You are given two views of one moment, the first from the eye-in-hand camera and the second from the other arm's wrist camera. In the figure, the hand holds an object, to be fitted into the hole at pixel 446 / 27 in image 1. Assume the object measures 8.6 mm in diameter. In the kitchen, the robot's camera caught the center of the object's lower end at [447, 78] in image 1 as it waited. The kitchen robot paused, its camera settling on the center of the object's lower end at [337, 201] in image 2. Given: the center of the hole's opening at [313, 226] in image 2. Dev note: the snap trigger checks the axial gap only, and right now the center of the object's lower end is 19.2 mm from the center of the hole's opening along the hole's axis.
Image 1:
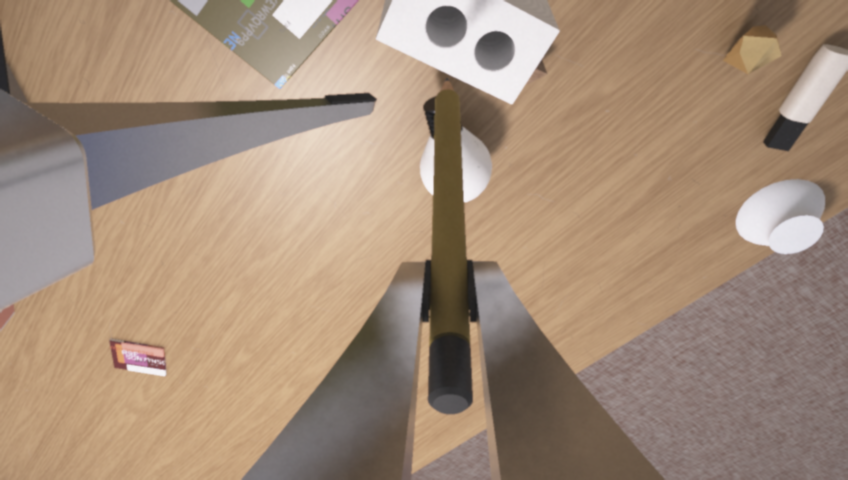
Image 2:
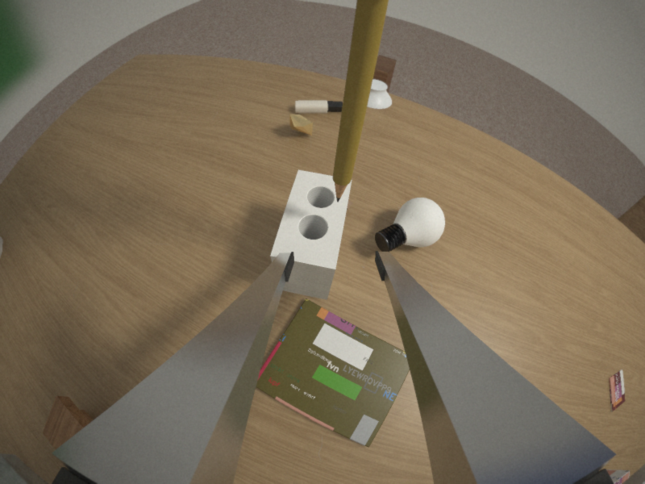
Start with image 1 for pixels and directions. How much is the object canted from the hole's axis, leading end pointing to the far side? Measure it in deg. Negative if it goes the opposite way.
0
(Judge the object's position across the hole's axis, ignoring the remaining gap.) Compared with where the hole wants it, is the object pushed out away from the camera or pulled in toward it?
Pushed out
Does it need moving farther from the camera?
No.
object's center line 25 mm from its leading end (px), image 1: [447, 110]
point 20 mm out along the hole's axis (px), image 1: [446, 47]
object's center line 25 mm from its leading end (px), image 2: [343, 167]
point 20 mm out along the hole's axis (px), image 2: [314, 205]
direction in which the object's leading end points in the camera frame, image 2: [-0.06, 0.48, 0.88]
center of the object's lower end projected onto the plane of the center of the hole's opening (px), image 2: [334, 221]
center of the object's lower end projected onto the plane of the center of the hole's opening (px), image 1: [446, 57]
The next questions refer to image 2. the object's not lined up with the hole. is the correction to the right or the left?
to the left
